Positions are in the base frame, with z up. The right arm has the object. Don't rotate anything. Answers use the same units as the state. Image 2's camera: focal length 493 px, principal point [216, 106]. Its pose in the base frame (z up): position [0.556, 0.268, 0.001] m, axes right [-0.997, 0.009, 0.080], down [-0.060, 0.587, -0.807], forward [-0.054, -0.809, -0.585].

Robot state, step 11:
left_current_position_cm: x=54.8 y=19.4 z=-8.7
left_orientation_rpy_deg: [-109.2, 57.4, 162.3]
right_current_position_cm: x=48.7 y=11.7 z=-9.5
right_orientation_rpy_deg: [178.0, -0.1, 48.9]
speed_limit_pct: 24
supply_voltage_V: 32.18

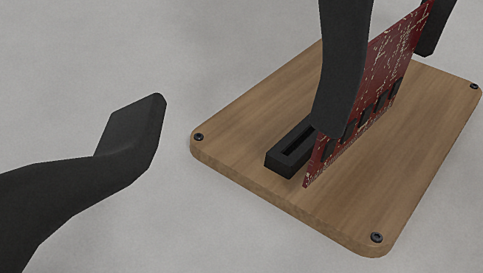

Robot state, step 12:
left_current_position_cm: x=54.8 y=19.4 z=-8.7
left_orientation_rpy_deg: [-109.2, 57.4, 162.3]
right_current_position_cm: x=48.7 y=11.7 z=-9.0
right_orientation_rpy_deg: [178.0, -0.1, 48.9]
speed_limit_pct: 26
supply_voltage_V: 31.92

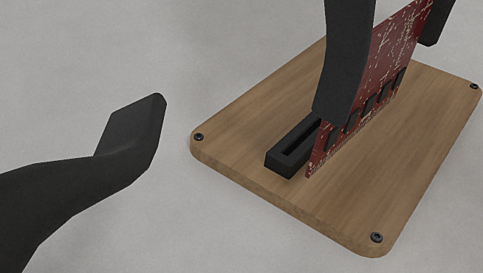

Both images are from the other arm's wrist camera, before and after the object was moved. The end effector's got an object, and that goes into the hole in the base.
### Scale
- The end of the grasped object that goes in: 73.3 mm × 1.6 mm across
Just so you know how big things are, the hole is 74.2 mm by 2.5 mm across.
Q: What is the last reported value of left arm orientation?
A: [-109.2, 57.4, 162.3]
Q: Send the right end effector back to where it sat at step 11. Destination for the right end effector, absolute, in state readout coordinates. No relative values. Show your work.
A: Now at x=48.7 y=11.7 z=-9.0
Move by x=0.0 y=0.0 z=-0.5
x: 48.7 + 0.0 = 48.7
y: 11.7 + 0.0 = 11.7
z: -9.0 - 0.5 = -9.5
Answer: x=48.7 y=11.7 z=-9.5
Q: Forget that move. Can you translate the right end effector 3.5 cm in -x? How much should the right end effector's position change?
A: x=-3.5 y=0.0 z=0.0
